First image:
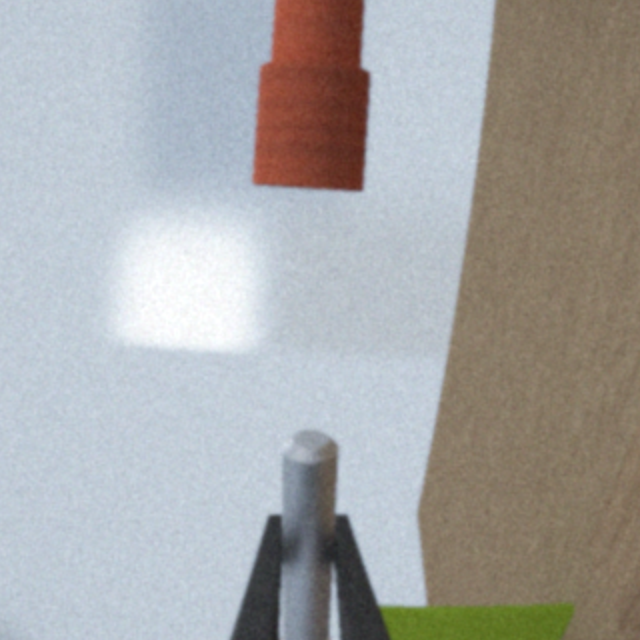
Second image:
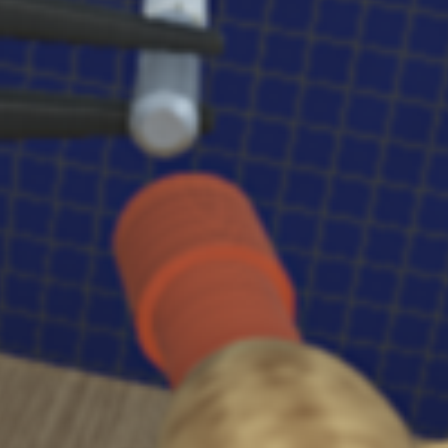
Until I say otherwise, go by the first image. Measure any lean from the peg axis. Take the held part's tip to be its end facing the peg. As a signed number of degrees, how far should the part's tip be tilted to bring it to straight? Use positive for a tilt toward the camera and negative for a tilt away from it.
-12°
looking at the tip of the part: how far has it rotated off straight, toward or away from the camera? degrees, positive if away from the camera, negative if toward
-12°
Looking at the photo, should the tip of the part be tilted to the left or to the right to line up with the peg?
To the right.
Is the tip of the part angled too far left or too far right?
Too far left
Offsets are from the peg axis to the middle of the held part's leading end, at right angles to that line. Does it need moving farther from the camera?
No.
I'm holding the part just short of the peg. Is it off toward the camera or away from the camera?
It's off away from the camera.
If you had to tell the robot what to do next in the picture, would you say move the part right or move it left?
I'd say move it right.
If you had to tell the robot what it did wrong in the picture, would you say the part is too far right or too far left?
I'd say it's too far left.
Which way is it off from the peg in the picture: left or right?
Left
